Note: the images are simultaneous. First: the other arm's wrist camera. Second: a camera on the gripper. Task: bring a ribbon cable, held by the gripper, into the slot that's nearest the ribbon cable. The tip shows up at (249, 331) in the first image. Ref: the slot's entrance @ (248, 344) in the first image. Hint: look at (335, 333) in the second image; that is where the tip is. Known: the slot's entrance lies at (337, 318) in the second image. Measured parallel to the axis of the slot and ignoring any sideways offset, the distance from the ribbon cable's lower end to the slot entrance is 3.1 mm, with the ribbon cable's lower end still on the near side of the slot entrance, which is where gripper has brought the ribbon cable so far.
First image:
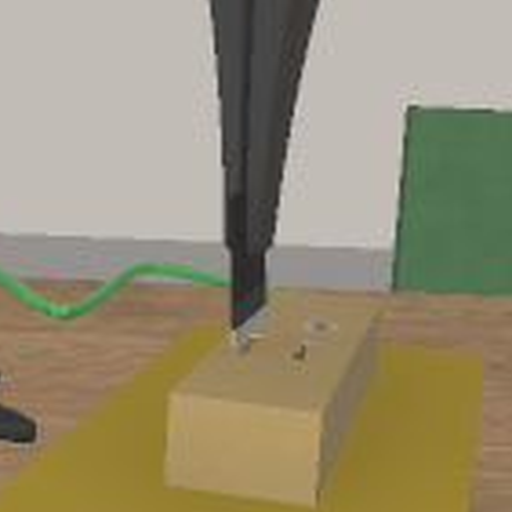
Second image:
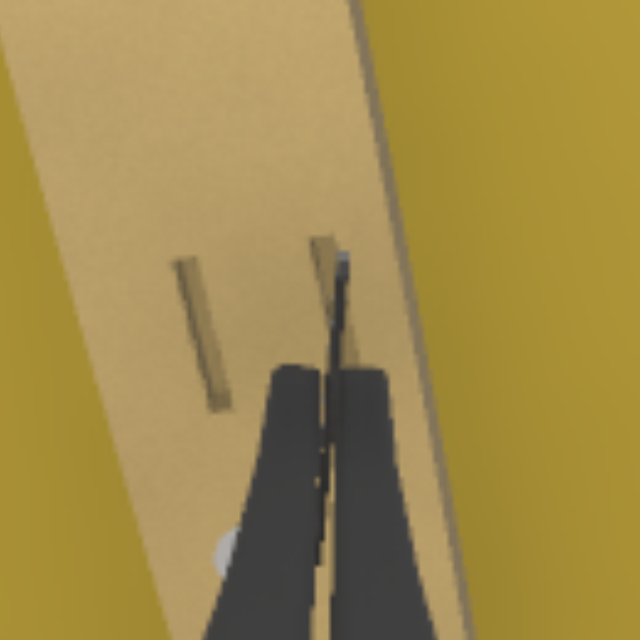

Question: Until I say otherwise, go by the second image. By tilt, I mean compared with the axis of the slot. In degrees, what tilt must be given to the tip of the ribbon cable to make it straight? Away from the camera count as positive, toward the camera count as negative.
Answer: -13°
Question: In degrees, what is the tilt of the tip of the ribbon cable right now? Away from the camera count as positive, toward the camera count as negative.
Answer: +13°
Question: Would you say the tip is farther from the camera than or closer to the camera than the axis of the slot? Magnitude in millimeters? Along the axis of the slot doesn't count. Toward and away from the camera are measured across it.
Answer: closer, 0.1 mm
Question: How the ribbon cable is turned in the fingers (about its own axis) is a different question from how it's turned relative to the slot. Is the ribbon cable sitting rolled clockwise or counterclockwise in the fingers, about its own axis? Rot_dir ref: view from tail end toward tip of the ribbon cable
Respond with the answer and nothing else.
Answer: clockwise
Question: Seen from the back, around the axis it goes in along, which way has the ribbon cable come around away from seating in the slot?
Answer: Clockwise
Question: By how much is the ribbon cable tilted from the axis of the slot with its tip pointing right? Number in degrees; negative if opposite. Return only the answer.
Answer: 1
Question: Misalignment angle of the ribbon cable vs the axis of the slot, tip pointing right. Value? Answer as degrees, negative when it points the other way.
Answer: 1
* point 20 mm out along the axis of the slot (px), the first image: (254, 259)
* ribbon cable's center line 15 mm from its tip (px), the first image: (248, 272)
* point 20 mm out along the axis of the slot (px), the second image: (334, 434)
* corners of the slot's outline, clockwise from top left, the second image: (309, 240), (332, 237), (363, 392), (342, 395)
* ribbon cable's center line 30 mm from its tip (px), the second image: (328, 443)
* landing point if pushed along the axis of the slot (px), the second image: (336, 317)
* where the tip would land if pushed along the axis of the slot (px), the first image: (249, 344)
